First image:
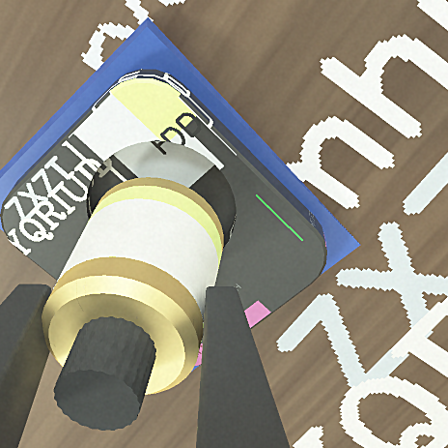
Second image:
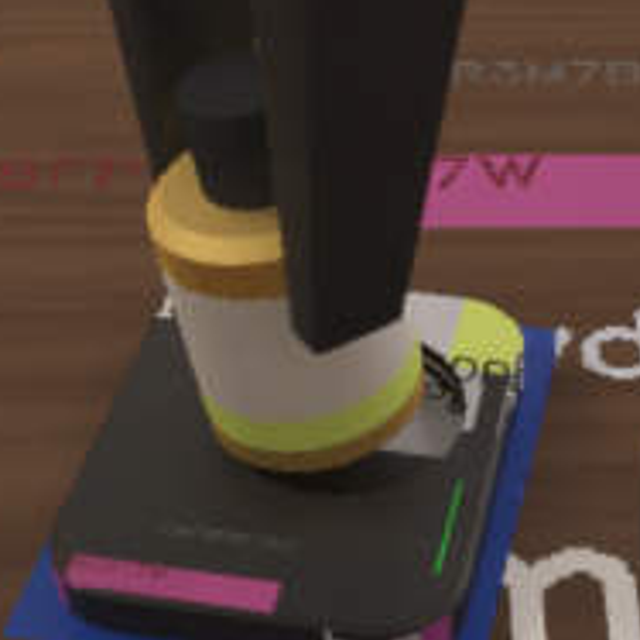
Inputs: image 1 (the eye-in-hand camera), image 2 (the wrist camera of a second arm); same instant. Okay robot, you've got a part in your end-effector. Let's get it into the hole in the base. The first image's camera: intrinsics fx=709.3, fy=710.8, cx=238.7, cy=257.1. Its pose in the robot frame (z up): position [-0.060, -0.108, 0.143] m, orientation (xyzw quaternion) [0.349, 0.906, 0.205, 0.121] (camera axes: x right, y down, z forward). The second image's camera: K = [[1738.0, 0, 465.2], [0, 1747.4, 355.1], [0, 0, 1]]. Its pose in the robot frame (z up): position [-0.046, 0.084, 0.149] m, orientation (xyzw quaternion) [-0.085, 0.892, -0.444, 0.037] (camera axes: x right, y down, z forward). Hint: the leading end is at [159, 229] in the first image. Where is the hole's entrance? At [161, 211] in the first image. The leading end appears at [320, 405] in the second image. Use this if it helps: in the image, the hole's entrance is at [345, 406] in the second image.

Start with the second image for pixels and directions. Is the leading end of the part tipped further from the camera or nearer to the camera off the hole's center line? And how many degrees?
Nearer, 2 deg
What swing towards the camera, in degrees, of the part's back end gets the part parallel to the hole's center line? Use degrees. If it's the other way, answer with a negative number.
2
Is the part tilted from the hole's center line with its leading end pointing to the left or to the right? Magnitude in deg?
Right, 8 deg
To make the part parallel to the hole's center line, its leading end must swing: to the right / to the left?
Left
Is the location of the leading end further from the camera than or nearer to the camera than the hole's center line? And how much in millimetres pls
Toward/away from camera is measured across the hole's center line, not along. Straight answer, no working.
Nearer, 1 mm
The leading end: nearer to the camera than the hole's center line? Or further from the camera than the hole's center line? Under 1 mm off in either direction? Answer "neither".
Nearer
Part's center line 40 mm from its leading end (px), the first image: [109, 367]
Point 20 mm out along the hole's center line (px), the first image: [149, 261]
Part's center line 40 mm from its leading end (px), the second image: [250, 140]
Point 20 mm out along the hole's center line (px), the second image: [336, 284]
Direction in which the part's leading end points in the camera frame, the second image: [0.14, 0.75, 0.64]
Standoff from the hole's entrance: 2 mm
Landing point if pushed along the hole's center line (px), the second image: [321, 415]
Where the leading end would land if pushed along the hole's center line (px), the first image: [160, 225]
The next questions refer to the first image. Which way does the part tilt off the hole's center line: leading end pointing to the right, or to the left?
Right
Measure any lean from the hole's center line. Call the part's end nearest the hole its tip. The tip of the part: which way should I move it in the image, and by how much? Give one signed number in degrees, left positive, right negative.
4°
